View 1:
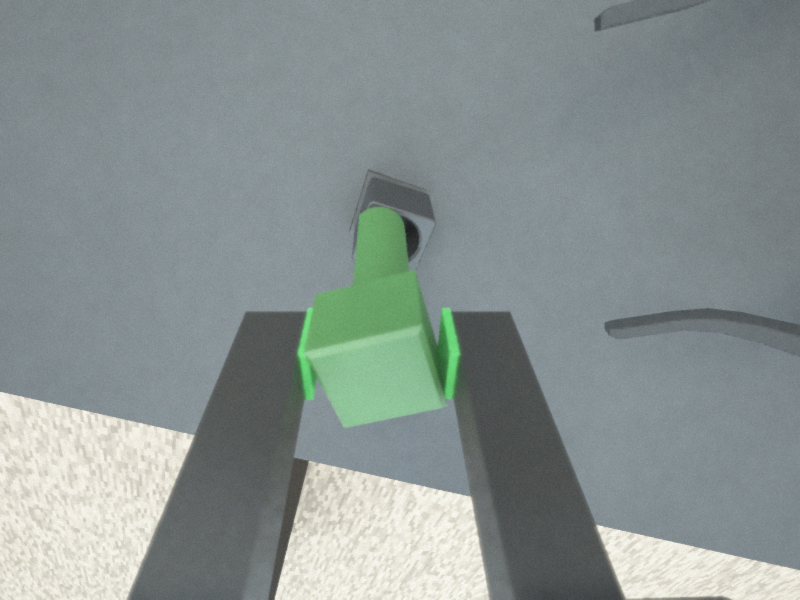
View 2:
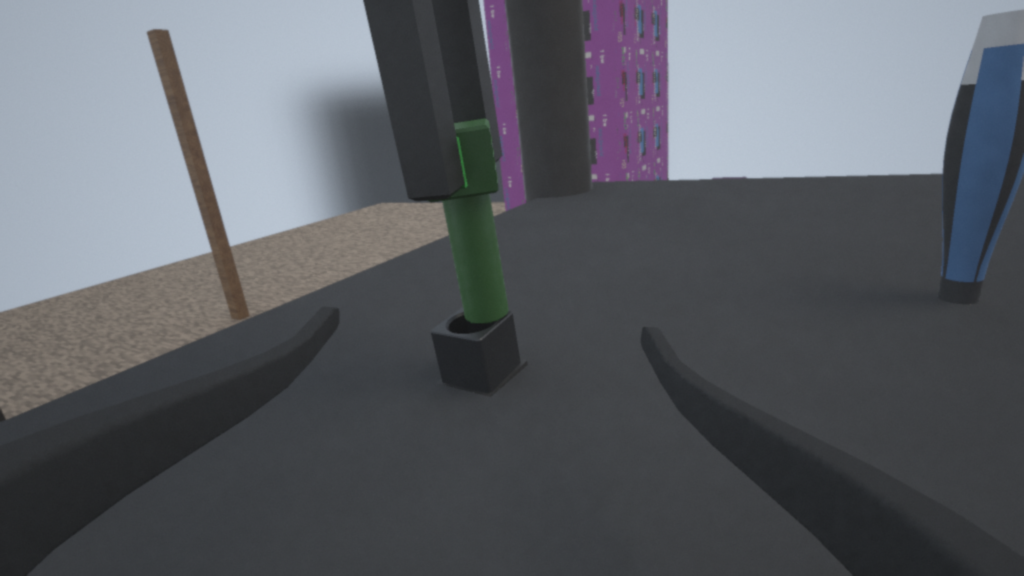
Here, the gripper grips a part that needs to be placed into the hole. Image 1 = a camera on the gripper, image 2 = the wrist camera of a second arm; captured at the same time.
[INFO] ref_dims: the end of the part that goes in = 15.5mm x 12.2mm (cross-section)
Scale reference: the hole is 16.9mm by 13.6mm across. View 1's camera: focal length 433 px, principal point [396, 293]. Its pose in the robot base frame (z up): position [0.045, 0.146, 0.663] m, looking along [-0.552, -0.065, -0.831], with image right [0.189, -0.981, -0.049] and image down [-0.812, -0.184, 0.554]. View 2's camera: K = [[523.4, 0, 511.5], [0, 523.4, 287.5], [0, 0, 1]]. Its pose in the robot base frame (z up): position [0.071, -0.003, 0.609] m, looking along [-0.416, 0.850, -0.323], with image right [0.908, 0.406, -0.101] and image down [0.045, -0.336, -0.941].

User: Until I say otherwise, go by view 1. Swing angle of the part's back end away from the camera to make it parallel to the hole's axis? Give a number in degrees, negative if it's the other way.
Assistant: 0

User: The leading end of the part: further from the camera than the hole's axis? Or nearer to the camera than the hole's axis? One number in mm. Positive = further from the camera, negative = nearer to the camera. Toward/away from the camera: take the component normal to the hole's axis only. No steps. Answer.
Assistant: -4

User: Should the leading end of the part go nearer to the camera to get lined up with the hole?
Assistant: No

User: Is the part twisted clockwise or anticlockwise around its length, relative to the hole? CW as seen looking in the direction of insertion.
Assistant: Anticlockwise

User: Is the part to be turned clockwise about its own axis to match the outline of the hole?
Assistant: Yes
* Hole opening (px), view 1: [392, 241]
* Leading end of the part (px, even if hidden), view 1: [379, 229]
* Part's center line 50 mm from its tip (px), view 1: [379, 336]
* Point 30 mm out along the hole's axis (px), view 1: [395, 297]
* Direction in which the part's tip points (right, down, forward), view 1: [-0.03, -0.57, 0.82]
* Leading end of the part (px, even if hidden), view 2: [487, 314]
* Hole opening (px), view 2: [471, 321]
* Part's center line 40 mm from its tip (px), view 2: [466, 203]
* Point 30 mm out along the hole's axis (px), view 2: [455, 238]
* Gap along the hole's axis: 0 mm
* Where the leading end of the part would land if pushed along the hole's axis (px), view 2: [487, 315]
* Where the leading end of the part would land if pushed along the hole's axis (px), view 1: [379, 228]
